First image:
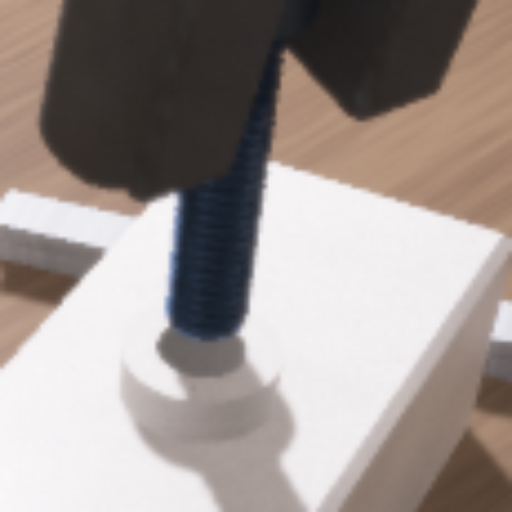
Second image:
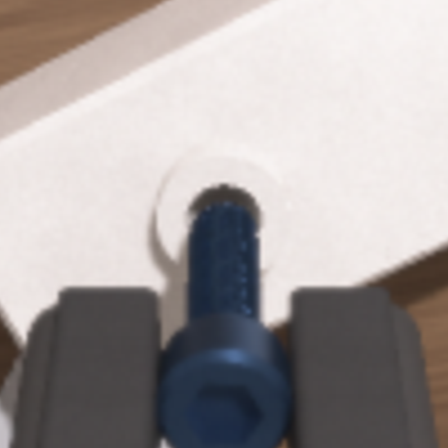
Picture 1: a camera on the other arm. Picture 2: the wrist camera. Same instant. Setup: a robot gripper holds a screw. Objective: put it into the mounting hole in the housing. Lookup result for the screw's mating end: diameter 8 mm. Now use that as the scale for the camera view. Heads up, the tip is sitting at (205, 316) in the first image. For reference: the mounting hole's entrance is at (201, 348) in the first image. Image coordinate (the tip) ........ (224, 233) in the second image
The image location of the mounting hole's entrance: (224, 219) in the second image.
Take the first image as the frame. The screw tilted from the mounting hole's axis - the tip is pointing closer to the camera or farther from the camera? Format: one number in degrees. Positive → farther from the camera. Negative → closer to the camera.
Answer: 0
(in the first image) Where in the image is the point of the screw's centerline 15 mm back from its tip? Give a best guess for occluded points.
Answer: (221, 186)
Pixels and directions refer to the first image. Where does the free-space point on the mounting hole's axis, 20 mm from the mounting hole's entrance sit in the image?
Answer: (222, 177)
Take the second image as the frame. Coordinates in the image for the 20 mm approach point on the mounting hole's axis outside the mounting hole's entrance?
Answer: (224, 293)
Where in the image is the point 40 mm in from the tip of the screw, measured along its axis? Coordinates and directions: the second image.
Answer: (224, 408)
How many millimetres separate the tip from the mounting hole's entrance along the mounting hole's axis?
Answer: 4.0 mm
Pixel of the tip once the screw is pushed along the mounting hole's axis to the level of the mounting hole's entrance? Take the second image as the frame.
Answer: (224, 219)
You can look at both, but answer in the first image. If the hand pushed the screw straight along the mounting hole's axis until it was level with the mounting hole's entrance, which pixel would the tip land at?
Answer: (201, 348)
